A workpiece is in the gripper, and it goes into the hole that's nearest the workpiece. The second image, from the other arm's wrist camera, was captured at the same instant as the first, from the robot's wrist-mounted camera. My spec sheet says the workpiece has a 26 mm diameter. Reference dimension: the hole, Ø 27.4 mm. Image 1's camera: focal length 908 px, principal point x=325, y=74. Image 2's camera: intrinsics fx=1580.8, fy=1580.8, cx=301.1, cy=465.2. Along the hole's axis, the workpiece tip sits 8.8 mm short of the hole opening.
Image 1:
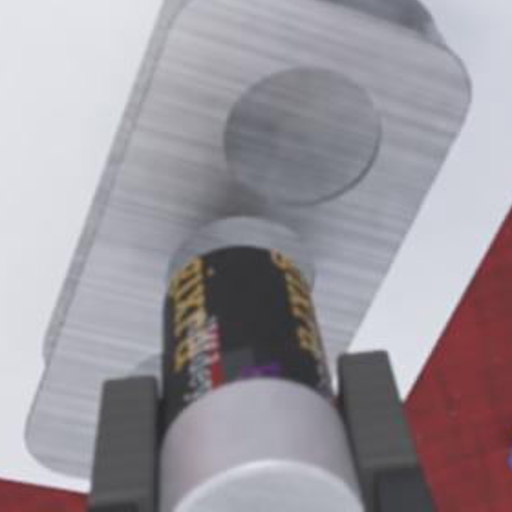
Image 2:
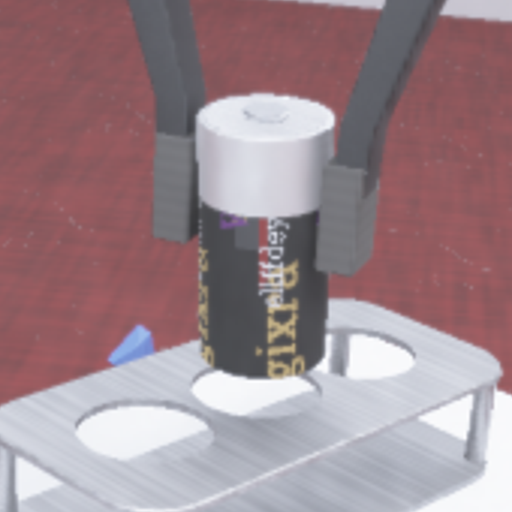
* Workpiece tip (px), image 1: x=237, y=308
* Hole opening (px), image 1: x=241, y=279
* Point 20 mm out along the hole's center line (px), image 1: x=247, y=355
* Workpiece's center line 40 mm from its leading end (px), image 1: x=258, y=484
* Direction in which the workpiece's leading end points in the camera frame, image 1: [-0.16, -0.35, 0.92]
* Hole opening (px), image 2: x=256, y=388
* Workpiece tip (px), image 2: x=263, y=351
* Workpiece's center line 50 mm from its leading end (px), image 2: x=266, y=115
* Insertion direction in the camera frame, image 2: [-0.08, 0.88, 0.47]
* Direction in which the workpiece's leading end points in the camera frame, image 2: [-0.03, 0.86, 0.52]
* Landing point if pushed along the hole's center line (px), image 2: x=260, y=390
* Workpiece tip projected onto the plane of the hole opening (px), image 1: x=235, y=277
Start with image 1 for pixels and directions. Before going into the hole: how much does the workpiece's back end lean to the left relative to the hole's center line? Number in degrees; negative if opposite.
-1.7
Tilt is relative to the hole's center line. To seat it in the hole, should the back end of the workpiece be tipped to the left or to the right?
left
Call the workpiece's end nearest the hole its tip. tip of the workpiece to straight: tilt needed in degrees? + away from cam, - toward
-4.0°
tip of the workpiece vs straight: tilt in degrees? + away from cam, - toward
+4.0°
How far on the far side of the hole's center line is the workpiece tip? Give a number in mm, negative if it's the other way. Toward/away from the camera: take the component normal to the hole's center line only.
-0.7
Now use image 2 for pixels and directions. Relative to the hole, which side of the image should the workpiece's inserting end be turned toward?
Left
